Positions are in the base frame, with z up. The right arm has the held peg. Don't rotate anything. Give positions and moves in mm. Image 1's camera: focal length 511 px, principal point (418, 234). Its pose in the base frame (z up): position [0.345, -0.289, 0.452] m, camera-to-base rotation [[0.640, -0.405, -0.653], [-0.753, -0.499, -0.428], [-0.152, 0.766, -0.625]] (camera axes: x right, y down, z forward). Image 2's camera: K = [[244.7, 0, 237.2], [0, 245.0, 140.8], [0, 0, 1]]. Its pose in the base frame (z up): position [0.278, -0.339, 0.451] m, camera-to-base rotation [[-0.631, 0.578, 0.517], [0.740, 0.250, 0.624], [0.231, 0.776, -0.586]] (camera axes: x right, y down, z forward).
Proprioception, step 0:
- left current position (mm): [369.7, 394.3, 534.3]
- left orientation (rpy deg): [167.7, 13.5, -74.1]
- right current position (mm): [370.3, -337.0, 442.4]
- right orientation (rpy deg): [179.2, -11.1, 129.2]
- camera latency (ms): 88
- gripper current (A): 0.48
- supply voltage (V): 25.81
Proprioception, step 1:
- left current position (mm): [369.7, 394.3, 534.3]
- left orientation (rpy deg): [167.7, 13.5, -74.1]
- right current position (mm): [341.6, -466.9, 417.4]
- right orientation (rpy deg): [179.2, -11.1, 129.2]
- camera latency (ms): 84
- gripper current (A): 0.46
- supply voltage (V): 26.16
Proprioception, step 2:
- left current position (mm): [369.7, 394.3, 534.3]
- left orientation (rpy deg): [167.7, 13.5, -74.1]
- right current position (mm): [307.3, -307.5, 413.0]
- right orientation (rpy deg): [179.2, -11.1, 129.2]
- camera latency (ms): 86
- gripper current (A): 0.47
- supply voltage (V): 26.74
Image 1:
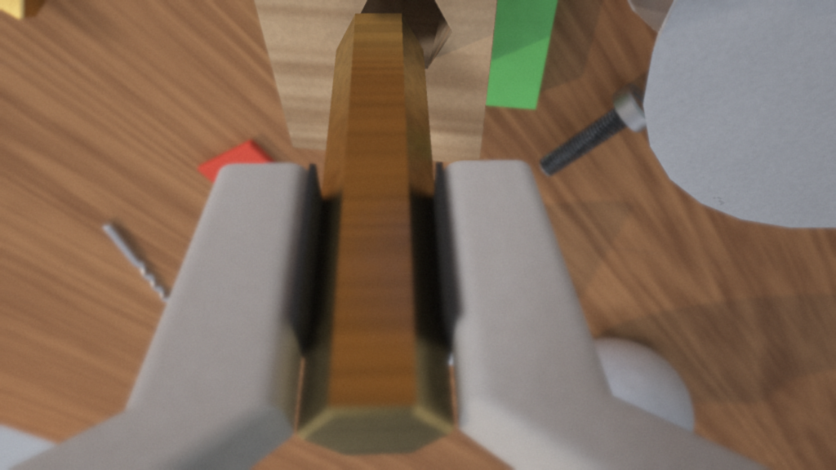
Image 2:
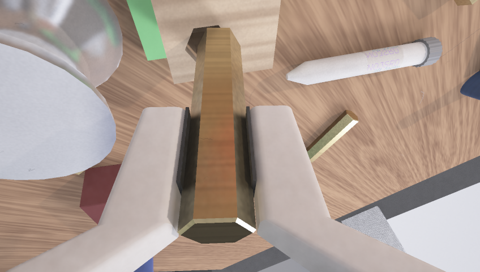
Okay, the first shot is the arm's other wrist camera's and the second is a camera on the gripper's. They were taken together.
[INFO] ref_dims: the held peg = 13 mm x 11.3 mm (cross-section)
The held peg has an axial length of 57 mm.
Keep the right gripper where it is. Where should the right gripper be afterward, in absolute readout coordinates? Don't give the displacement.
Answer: [307.3, -307.5, 413.0]

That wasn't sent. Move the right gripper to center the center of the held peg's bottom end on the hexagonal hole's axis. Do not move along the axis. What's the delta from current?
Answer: [3.3, -1.2, 0.0]
